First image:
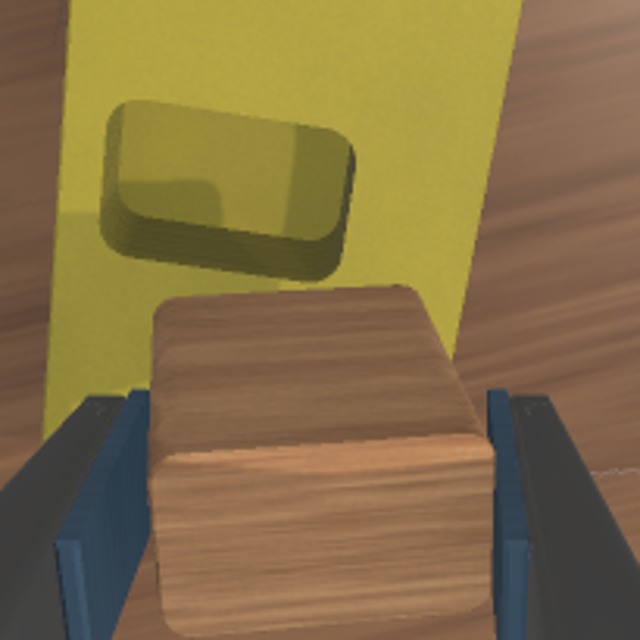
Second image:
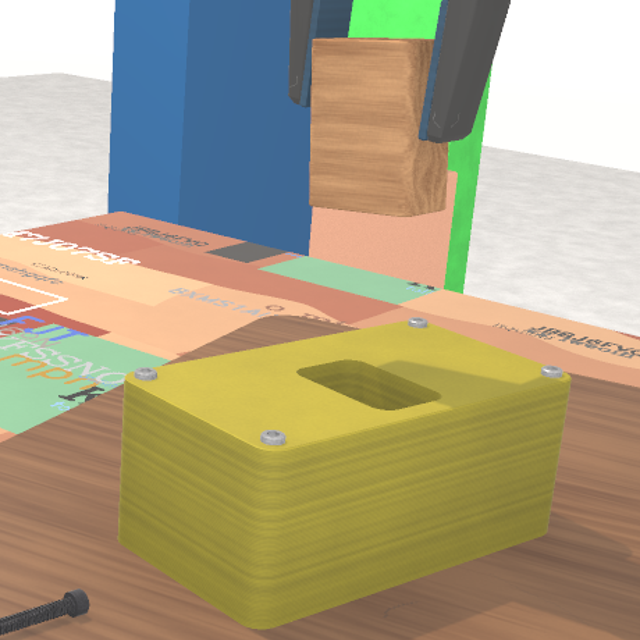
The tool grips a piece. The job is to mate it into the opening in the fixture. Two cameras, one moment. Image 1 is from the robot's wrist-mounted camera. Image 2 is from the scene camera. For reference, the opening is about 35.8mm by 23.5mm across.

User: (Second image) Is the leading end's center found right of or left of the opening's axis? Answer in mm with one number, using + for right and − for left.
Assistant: -2
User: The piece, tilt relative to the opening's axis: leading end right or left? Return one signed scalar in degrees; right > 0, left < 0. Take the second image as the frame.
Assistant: 4
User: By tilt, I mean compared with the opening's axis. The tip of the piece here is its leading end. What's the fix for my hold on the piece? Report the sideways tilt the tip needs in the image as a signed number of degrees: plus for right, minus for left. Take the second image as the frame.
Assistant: -4°
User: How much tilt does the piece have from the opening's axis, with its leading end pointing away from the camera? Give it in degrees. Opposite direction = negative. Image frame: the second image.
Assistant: -3
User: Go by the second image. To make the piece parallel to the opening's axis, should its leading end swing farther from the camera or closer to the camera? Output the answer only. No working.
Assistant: farther
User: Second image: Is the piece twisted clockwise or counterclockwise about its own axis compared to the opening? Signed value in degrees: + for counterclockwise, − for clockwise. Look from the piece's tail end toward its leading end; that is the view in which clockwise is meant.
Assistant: 10
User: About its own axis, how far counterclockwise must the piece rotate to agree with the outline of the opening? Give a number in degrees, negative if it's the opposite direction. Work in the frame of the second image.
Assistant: -10
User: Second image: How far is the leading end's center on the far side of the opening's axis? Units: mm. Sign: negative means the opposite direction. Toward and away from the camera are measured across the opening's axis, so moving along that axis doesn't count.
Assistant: 13
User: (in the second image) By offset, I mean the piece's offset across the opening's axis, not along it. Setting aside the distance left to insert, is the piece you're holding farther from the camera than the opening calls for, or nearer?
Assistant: Farther
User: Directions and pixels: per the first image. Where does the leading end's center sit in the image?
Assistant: (291, 366)
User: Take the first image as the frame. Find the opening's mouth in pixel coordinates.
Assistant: (227, 194)
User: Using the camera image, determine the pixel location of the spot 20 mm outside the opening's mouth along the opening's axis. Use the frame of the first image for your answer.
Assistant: (218, 234)
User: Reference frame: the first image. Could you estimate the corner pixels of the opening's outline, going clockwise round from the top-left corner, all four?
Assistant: (108, 93), (361, 133), (337, 287), (96, 252)
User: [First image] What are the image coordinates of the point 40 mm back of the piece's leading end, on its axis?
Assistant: (325, 529)
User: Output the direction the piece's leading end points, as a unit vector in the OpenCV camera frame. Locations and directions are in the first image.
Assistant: [-0.17, -0.43, 0.89]
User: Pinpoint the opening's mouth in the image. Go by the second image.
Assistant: (368, 383)
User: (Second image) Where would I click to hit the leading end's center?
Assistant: (376, 207)
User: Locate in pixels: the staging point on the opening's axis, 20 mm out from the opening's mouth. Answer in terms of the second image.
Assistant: (375, 309)
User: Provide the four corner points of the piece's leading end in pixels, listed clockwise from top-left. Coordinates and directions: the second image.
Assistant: (304, 205), (349, 198), (450, 209), (406, 218)
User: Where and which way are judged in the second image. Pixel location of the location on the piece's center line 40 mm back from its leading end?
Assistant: (381, 47)
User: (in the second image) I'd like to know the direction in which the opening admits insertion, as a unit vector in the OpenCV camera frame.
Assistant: [-0.06, 0.93, 0.35]
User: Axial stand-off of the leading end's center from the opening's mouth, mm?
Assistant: 43 mm
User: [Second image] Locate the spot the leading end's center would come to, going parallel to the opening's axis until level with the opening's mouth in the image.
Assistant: (360, 367)
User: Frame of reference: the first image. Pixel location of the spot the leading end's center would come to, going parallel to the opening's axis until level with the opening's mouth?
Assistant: (296, 255)
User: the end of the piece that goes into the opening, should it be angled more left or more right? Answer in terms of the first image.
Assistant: right
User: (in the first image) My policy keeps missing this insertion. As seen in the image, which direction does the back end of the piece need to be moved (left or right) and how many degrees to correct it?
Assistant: Left, 5 degrees
